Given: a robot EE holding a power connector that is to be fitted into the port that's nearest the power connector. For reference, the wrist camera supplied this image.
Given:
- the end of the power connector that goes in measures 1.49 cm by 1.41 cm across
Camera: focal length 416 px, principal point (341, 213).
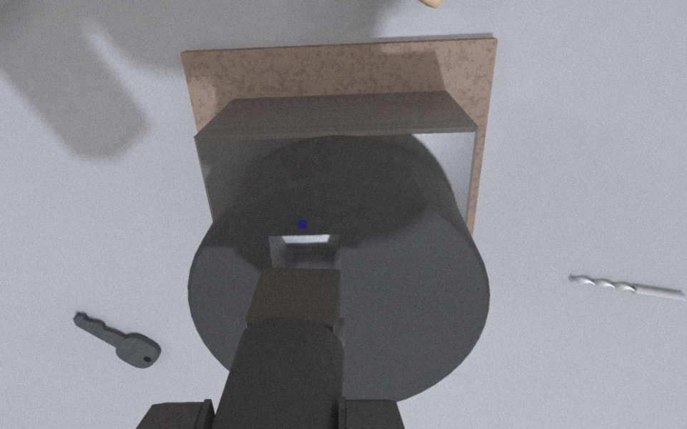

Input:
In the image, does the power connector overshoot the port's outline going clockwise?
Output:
Yes.
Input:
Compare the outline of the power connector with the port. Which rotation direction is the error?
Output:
Clockwise
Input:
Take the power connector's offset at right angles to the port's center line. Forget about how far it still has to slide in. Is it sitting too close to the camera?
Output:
No
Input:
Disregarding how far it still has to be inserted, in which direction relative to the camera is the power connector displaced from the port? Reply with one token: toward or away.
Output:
away
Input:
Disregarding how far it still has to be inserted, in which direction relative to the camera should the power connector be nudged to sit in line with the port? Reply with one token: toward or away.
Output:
toward
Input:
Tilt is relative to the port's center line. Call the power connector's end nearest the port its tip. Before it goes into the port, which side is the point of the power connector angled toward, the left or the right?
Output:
It's angled toward the right.
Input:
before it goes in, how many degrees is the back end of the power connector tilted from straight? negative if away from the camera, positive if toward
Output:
-6°
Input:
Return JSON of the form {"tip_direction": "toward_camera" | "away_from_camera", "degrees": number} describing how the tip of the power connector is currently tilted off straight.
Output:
{"tip_direction": "toward_camera", "degrees": 6}
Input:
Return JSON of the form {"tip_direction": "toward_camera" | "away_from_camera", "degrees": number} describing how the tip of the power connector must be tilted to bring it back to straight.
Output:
{"tip_direction": "away_from_camera", "degrees": 6}
